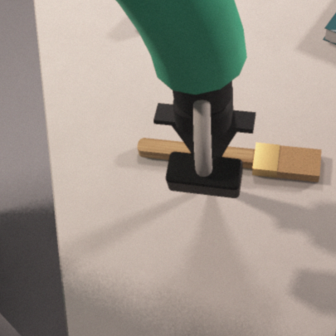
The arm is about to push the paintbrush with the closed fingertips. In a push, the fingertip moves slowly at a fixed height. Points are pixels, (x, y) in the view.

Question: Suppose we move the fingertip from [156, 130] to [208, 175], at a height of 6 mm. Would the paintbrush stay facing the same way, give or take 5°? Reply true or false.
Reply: false
